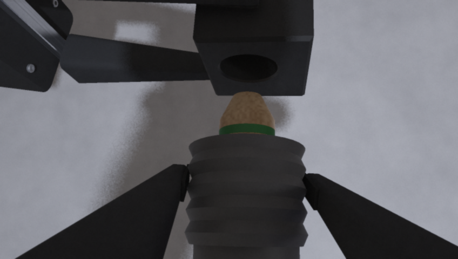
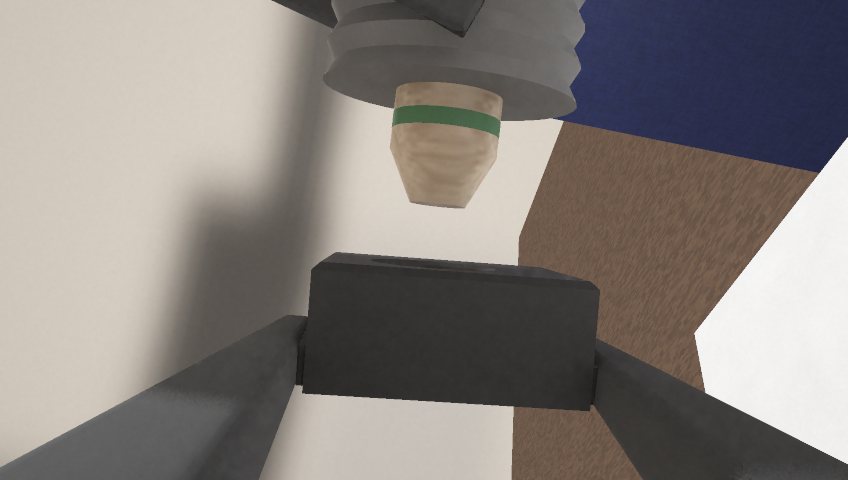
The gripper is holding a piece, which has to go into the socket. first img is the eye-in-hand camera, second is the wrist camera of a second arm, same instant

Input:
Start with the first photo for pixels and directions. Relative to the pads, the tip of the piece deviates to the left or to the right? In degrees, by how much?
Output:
Left, 2 degrees

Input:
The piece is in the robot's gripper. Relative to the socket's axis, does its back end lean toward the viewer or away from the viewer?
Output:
Away

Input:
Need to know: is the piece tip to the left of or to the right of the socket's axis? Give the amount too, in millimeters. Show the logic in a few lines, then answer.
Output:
Tip at (247, 96), socket at (248, 69)
Gap along the axis ≈ 13.7 mm
Pushed straight in, it lands at (248, 69)
Its miss has a component of 0.0 px to the left
Scale that way ≈ 2.16 px/mm
Offset = 0.0 / 2.16 = 0.0 mm
So: 0.0 mm
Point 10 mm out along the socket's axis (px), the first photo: (247, 89)
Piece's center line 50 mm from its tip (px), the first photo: (246, 209)
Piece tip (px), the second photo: (437, 205)
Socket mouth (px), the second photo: (432, 264)
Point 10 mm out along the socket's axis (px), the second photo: (436, 220)
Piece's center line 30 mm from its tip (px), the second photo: (451, 75)
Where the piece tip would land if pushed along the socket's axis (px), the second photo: (432, 264)
